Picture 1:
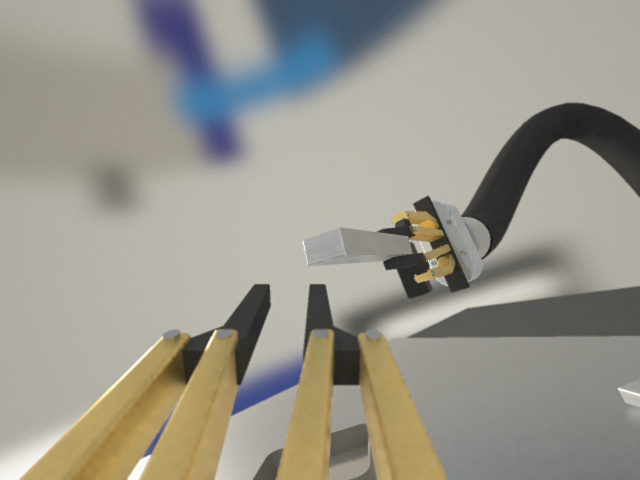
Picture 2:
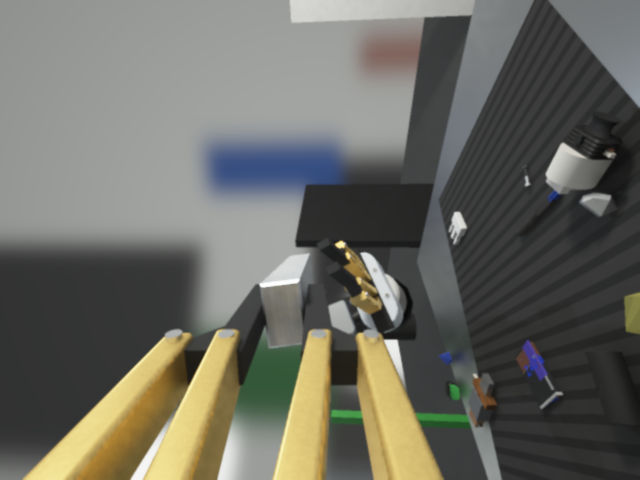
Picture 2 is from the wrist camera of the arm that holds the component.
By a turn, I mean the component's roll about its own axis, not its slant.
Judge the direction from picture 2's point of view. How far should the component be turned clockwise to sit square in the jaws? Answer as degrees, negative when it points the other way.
7
